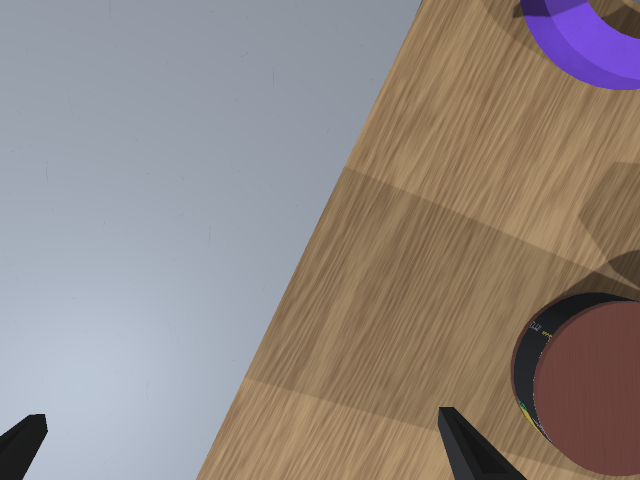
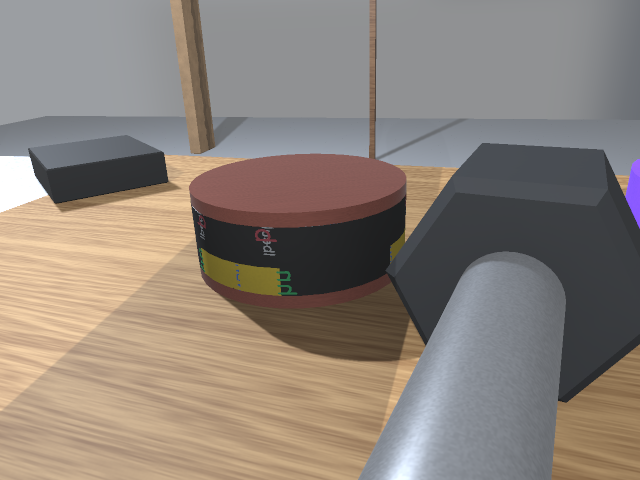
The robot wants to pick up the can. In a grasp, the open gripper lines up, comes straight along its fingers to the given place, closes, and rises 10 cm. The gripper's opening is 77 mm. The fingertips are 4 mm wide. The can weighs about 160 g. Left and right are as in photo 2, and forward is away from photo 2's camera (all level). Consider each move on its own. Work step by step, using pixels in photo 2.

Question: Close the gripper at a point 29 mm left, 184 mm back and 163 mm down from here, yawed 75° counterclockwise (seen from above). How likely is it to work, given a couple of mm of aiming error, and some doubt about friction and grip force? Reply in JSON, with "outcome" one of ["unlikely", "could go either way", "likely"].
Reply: Open fingertips: (198, 214) and (395, 217)
Their height above the table: 23 mm
Way in: a finger hits the can at (189, 189).
Answer: {"outcome": "unlikely"}

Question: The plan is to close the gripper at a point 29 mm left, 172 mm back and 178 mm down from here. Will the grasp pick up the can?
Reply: Open fingertips: (290, 210) and (304, 281)
Their height above the table: 9 mm
Way in: a finger hits the can at (274, 214).
Answer: No.
